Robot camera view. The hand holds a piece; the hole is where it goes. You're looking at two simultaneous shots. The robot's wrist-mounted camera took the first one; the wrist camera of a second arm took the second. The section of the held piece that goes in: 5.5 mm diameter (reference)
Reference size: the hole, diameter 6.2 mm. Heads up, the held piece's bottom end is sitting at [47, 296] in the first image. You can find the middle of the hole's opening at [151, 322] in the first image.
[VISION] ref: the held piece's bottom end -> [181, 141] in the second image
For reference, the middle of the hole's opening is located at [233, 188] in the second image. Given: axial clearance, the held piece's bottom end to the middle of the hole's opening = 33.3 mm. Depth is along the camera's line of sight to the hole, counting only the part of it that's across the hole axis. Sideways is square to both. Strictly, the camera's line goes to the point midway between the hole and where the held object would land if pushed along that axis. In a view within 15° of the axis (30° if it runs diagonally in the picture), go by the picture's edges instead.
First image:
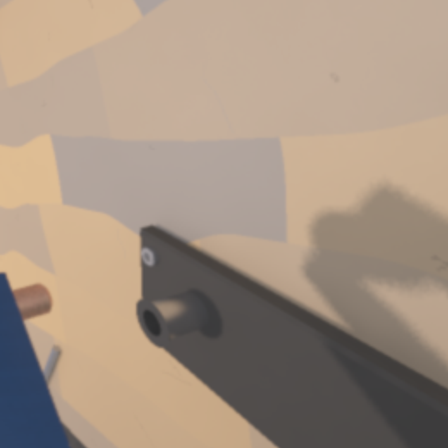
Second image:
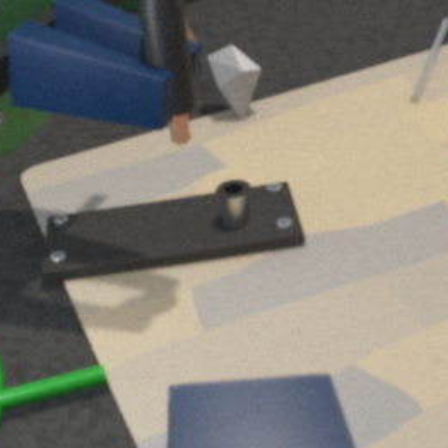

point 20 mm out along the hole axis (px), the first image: [77, 346]
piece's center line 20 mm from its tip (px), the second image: [171, 76]
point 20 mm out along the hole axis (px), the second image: [226, 134]
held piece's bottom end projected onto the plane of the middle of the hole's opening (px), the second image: [197, 239]
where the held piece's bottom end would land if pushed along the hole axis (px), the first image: [196, 254]

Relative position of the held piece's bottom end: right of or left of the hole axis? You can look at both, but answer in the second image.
left

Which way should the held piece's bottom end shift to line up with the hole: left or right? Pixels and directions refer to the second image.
right

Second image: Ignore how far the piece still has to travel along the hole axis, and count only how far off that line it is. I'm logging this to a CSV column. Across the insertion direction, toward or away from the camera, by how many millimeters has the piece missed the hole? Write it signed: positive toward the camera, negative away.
25.0

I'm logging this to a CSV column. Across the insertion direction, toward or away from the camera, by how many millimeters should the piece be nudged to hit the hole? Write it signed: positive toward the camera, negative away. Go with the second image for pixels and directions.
-25.0

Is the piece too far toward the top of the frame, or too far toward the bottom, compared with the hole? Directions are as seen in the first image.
Too far toward the top

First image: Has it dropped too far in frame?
No

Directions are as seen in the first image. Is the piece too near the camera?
Yes

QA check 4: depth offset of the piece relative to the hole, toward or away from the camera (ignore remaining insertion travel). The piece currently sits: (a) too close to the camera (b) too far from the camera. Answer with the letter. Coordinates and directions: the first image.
a
